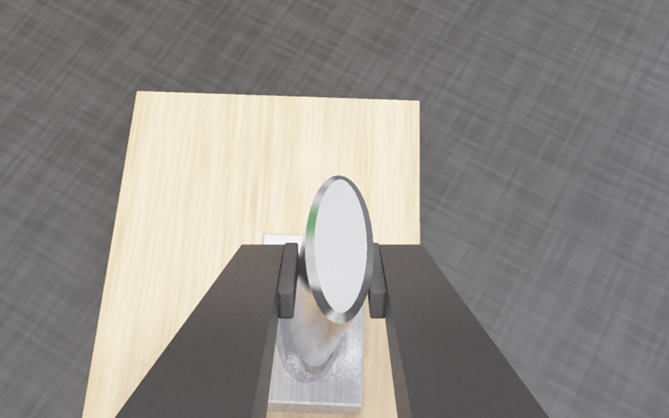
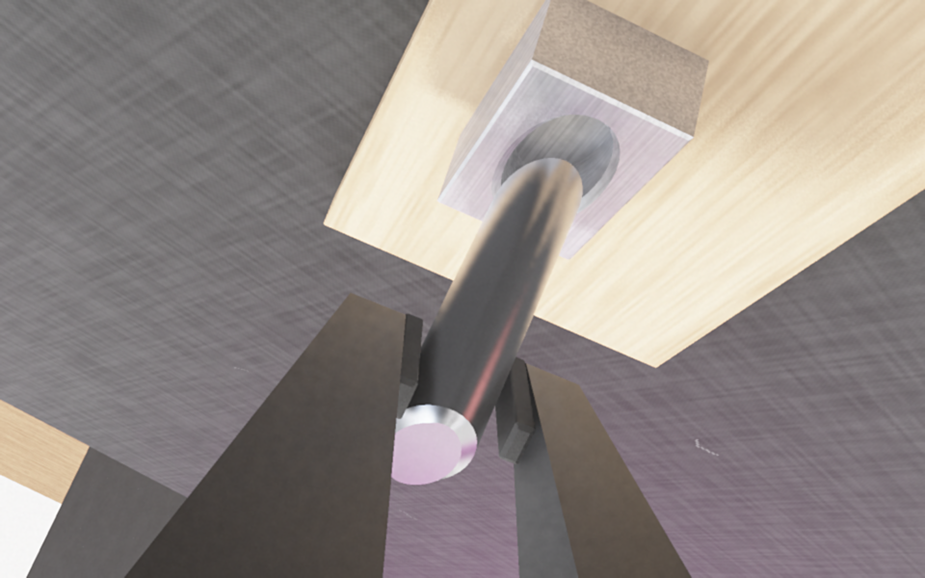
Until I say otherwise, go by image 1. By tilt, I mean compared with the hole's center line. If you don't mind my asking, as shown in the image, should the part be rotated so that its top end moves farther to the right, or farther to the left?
Its top end should move 7° farther to the left.
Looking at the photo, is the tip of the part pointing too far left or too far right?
It's pointing too far left.
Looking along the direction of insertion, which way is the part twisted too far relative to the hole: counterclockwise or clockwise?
counterclockwise
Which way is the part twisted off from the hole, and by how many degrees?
Counterclockwise, 2°
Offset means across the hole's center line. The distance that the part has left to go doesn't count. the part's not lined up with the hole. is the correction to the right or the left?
to the left
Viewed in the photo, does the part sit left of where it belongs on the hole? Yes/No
No
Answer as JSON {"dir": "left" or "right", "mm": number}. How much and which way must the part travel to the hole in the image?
{"dir": "left", "mm": 1.0}
